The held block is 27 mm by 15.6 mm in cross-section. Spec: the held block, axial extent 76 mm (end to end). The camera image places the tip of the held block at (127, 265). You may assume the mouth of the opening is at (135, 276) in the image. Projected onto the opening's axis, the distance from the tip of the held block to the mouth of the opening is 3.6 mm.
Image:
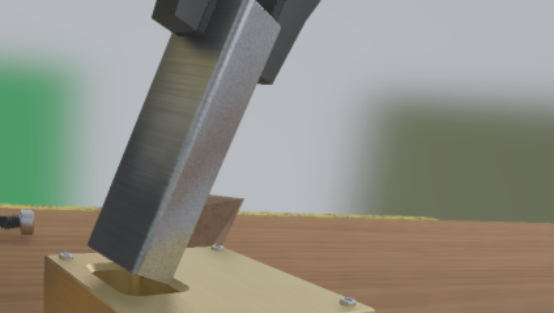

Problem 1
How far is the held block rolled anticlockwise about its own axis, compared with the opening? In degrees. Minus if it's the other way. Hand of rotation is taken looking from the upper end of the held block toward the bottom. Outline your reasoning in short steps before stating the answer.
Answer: Across its bottom, its midline runs from (106, 258) to (146, 271)
Matched to the opening, that would run from (105, 257) to (148, 272)
So it's rolled about 8° anticlockwise
=> 8
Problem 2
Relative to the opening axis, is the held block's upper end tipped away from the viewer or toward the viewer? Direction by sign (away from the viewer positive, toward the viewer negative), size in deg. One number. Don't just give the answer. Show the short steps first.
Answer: If it were straight, the held block would be seen about 75° from end-on
It's seen about 83° from end-on
Its upper end leans 83 - 75 = 8° away from the viewer, so its bottom points toward the viewer
=> 8
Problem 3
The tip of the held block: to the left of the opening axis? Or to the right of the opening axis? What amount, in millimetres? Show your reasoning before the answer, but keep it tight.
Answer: Bottom at (127, 265), opening at (135, 276)
Gap along the axis ≈ 3.6 mm
Pushed straight in, it lands at (126, 276)
Its miss has a component of 8.8 px to the left
Scale that way ≈ 3.34 px/mm
Offset = 8.8 / 3.34 = 2.6 mm
=> left, 2.6 mm
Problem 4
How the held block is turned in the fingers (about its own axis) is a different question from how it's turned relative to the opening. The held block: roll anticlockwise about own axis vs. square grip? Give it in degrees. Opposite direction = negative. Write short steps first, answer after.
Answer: Across its bottom, its midline runs from (106, 258) to (146, 271)
Square in the fingers, that would run from (105, 257) to (148, 272)
So it's rolled about 8° anticlockwise
=> 8
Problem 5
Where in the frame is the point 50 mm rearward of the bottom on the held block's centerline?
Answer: (194, 102)
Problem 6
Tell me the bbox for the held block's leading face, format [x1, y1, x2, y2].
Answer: [83, 244, 172, 286]
